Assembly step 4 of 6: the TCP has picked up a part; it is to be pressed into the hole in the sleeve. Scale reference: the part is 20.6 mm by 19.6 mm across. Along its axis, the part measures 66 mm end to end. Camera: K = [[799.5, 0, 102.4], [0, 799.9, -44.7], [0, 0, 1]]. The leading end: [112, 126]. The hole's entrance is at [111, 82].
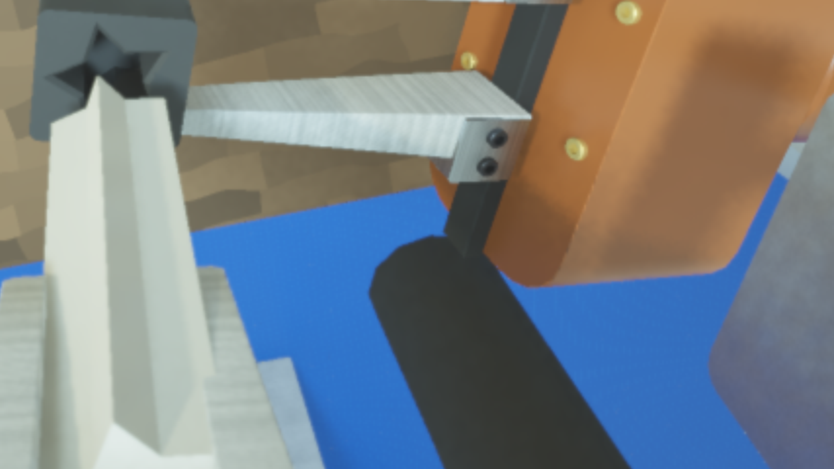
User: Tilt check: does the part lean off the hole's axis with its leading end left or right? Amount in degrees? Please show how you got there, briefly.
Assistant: Leading end at [112, 126]
50 mm back along its center line: [128, 360]
If it were straight, that would be at [129, 360]
The difference has a component of 0.6 px left
At about 8.22 px/mm, that's 0.6 / 8.22 = 0.1 mm
Its rear end leans asin(0.1 / 50) = 0° that way
Answer: 0°

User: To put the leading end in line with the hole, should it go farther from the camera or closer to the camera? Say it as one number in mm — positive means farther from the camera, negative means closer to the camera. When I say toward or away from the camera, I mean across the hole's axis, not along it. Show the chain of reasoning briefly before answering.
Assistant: Leading end at [112, 126], hole at [111, 82]
Gap along the axis ≈ 10.4 mm
Pushed straight in, it lands at [110, 95]
Its miss has a component of 12.9 px farther from the camera
Scale that way ≈ 4.53 px/mm
Offset = 12.9 / 4.53 = 2.8 mm
Answer: -2.8
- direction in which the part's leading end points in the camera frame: [-0.03, -0.37, 0.93]
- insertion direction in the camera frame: [-0.03, -0.37, 0.93]
